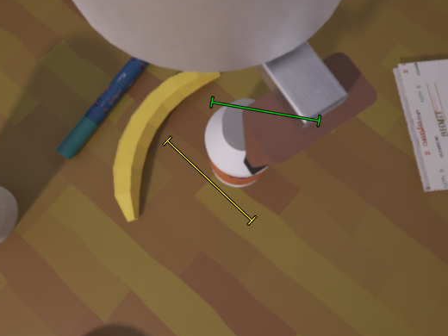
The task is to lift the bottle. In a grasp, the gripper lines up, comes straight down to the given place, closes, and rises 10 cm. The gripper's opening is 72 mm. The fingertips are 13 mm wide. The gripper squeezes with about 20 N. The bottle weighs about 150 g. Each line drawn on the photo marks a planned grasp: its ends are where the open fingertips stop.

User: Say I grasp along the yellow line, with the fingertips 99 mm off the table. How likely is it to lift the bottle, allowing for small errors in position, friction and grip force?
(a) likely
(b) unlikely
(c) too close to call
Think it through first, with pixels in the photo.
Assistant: Open fingertips: (167, 140) and (251, 220)
Way in: clear.
Between the pads: nothing. They close 18 mm to the side of it.
Answer: b
